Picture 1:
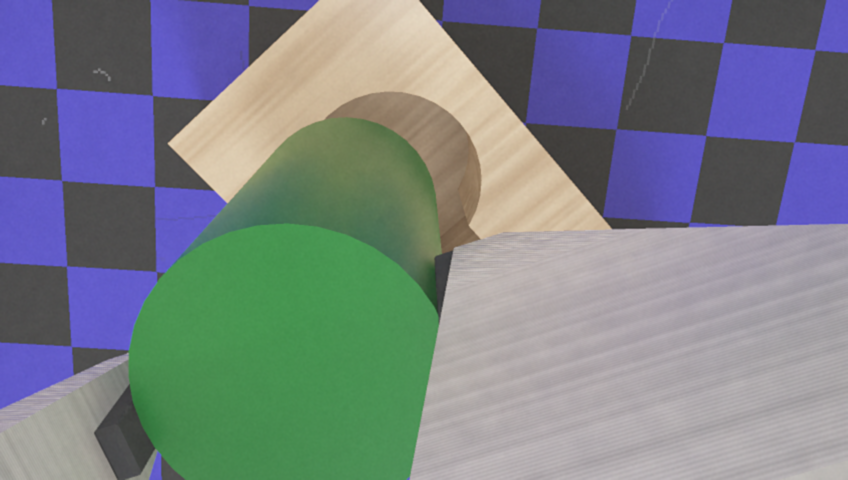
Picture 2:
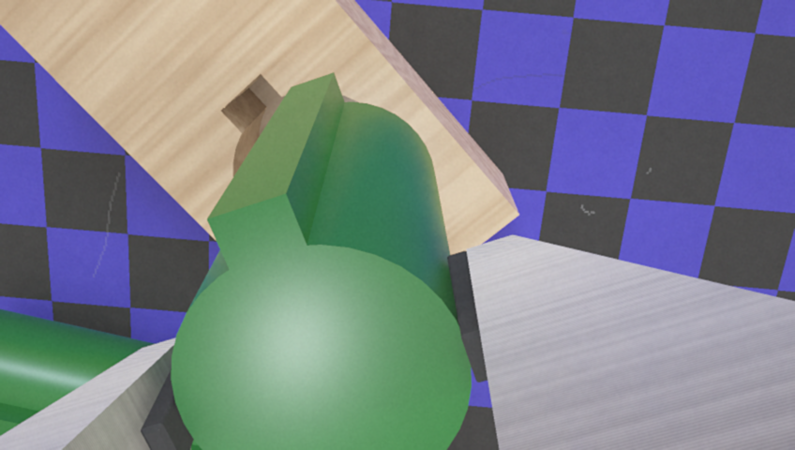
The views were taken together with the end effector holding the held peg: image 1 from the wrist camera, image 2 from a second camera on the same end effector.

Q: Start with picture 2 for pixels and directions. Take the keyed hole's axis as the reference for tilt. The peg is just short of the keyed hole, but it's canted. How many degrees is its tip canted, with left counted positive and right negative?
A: +2°
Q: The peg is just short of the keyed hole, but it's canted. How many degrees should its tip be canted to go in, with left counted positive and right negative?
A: -2°
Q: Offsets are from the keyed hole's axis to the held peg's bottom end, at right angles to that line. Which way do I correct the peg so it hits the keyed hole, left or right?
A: left
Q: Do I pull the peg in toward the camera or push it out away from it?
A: Push it out away from the camera, 4 mm.
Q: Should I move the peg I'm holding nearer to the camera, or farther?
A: I should move it farther.
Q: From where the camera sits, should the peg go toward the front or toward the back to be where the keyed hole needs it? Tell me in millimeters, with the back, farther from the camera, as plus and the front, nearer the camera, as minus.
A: +4 mm
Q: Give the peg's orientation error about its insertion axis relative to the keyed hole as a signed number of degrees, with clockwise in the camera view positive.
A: 23°
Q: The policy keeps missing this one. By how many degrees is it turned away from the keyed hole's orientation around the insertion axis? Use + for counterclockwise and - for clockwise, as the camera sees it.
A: -23°
